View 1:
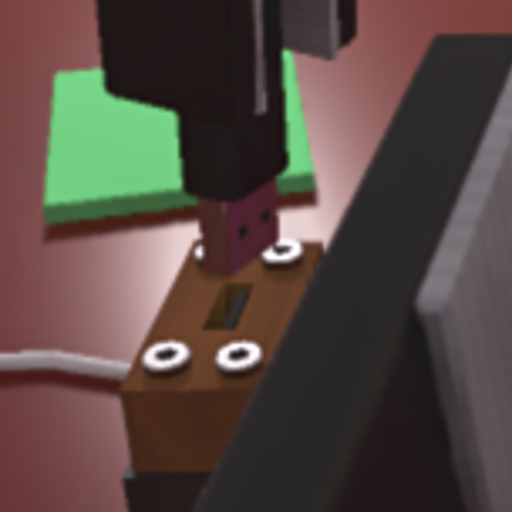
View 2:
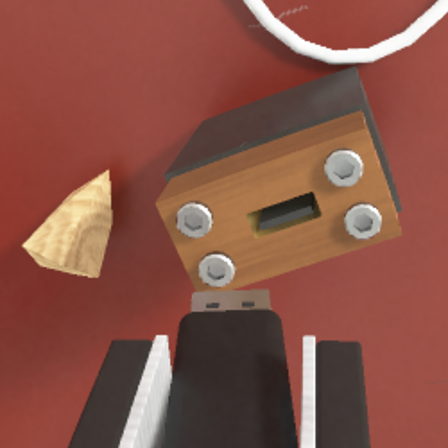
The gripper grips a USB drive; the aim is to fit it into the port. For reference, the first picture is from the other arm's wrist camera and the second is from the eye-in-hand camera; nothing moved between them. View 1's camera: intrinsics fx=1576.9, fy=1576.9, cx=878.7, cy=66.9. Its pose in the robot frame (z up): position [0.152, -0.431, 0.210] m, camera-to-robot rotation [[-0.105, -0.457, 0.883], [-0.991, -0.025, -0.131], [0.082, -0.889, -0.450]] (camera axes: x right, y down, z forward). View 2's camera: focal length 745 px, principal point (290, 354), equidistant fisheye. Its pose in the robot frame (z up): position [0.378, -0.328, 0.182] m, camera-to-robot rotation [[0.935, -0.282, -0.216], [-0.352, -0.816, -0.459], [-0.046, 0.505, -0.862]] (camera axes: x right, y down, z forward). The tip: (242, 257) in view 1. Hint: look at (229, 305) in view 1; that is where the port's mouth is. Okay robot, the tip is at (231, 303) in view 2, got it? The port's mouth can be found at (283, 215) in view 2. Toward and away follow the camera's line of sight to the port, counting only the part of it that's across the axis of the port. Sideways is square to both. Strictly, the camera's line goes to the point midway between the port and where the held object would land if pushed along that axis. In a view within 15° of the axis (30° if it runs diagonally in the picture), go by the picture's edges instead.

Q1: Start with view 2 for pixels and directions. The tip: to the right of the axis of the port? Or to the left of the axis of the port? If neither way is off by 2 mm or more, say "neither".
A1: Left
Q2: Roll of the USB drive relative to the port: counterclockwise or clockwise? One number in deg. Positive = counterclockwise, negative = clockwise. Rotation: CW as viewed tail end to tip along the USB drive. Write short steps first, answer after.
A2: Across its tip, its midline runs from (192, 304) to (269, 301)
Matched to the port, that would run from (196, 316) to (266, 289)
So it's rolled about 20° clockwise
So: -20
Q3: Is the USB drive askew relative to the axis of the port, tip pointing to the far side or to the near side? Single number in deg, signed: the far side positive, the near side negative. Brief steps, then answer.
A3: Tip at (231, 303)
30 mm back along its center line: (230, 405)
If it were straight, that would be at (203, 412)
The difference has a component of 11.7 px to the near side
At about 6.69 px/mm, that's 11.7 / 6.69 = 1.7 mm
Its tail end leans asin(1.7 / 30) = 3° that way, so its tip points to the far side
So: 3
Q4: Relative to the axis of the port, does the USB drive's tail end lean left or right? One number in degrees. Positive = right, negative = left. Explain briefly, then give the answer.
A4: Tip at (231, 303)
30 mm back along its center line: (230, 405)
If it were straight, that would be at (203, 412)
The difference has a component of 25.9 px right
At about 8.22 px/mm, that's 25.9 / 8.22 = 3.2 mm
Its tail end leans asin(3.2 / 30) = 6° that way, so its tip points left
So: 6
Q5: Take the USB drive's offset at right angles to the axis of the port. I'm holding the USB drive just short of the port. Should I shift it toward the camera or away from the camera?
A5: I should shift it toward the camera.
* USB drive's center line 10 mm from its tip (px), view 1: (238, 193)
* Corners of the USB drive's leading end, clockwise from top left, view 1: (201, 273), (253, 237), (281, 242), (230, 279)
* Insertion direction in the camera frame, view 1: [-0.08, 0.89, 0.45]
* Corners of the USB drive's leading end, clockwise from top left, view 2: (192, 291), (269, 288), (269, 314), (193, 317)
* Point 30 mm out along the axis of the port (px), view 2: (271, 290)
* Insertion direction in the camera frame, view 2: [0.05, -0.50, 0.86]
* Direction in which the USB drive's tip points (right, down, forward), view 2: [-0.07, -0.47, 0.88]
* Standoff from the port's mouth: 15.6 mm
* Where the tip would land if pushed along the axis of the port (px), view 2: (241, 263)
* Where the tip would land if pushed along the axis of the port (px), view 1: (253, 347)
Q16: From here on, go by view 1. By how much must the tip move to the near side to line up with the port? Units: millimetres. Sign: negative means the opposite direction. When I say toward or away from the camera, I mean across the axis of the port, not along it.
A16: -11.5
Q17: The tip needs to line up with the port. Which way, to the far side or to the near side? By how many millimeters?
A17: Far side, 11.5 mm
